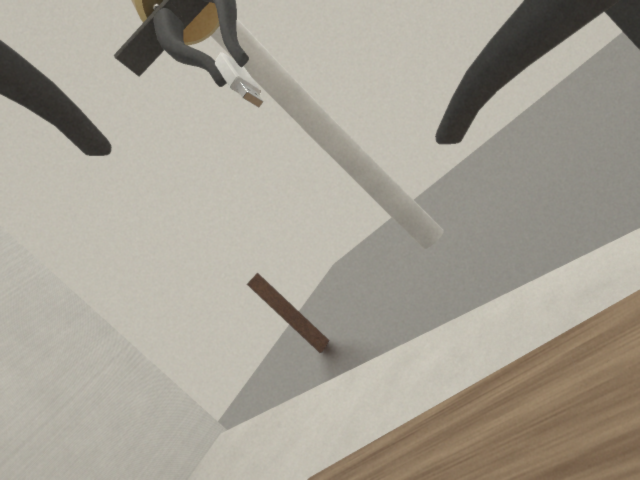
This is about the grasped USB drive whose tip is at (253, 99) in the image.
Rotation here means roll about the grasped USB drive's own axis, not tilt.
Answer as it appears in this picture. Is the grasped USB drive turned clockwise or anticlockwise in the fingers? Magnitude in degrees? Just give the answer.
Anticlockwise, 11.6°
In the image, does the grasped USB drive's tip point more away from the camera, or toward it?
Toward
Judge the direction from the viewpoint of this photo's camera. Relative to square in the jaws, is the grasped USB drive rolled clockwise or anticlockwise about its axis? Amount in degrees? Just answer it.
Anticlockwise, 11.6°
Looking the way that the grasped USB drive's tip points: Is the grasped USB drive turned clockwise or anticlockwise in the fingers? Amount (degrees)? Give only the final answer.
Clockwise, 11.6°
